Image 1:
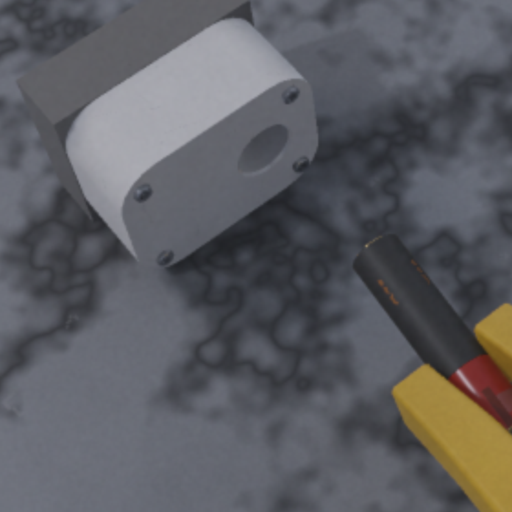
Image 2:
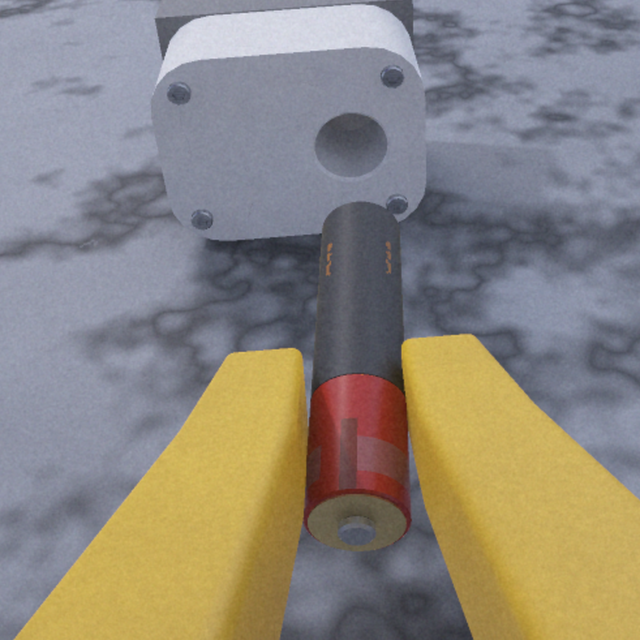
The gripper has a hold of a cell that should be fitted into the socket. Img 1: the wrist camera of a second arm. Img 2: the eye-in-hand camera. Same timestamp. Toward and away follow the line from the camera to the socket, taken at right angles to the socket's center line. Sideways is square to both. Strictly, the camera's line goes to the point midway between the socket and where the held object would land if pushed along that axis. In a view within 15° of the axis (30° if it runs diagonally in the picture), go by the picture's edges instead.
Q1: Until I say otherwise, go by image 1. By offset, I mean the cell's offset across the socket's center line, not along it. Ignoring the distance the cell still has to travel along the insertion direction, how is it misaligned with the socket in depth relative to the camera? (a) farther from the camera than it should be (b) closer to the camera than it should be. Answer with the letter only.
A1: b
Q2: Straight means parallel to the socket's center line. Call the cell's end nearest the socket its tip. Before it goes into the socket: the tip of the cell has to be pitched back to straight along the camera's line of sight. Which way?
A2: Away from the lens
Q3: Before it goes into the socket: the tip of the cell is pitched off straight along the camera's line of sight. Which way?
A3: Toward the lens
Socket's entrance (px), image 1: [265, 150]
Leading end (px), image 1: [374, 250]
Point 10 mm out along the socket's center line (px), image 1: [294, 182]
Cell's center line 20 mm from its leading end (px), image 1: [435, 331]
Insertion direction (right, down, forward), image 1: [-0.62, -0.67, 0.41]
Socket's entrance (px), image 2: [351, 147]
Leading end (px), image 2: [360, 230]
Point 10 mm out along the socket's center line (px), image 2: [354, 177]
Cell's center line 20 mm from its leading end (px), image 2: [359, 339]
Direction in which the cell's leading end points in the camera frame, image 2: [0.02, -0.61, 0.79]
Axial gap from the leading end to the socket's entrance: 36.5 mm
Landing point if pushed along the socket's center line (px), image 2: [347, 108]
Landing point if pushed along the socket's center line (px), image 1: [260, 130]
